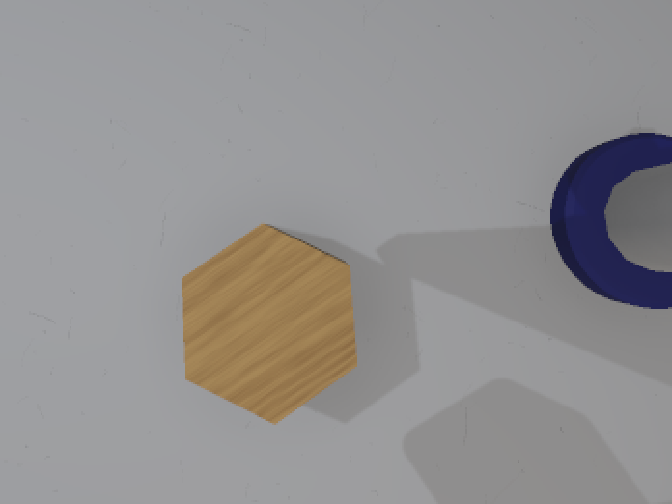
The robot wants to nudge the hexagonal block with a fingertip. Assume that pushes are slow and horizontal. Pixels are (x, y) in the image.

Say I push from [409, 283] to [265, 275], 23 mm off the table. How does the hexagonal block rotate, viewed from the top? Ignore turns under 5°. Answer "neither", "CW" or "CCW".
CCW
